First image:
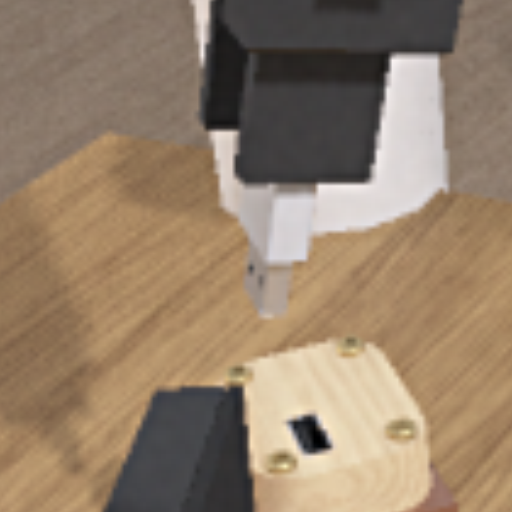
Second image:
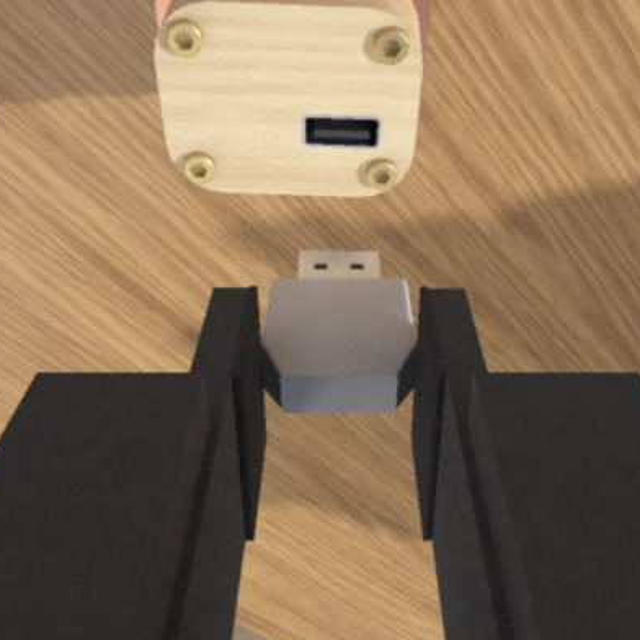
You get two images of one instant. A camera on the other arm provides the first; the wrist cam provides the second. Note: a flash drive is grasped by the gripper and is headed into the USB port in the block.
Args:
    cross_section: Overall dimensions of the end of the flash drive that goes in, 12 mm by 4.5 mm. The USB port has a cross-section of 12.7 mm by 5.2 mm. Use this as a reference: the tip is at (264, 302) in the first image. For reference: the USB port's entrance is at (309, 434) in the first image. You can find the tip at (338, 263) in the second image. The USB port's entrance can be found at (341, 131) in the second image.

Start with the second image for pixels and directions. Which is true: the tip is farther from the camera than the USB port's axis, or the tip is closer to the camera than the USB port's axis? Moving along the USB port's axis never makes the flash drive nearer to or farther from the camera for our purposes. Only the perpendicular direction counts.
farther

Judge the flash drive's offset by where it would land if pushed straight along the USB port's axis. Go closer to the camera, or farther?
Closer.

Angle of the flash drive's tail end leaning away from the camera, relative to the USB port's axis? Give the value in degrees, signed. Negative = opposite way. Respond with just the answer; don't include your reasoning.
-13.6

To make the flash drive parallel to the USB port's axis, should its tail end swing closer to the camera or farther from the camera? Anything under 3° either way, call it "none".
farther
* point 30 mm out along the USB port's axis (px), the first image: (290, 297)
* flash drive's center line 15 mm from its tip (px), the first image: (273, 226)
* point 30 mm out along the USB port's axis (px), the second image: (338, 236)
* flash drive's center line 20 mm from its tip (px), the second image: (338, 328)
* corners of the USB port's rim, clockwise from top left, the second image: (304, 116), (378, 119), (377, 146), (304, 144)
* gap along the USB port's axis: 30.5 mm
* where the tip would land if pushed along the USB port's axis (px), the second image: (341, 156)
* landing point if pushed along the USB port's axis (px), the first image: (286, 441)

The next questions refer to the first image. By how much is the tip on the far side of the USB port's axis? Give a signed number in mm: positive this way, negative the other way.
-1.1

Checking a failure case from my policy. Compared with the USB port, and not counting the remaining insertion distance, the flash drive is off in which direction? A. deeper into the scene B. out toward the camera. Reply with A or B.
B
